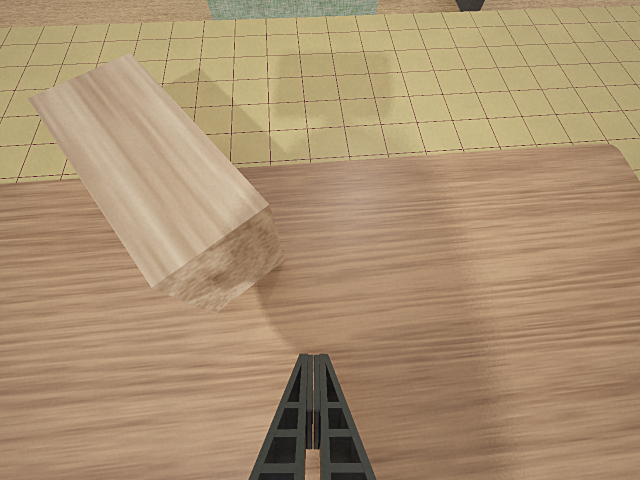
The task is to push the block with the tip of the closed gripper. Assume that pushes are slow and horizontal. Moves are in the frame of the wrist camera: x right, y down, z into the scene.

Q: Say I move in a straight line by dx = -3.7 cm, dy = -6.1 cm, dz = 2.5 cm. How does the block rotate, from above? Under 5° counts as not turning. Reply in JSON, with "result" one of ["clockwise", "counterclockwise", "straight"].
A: {"result": "counterclockwise"}

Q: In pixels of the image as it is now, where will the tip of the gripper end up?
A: [224, 191]

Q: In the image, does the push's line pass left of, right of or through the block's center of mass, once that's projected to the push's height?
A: Right of it
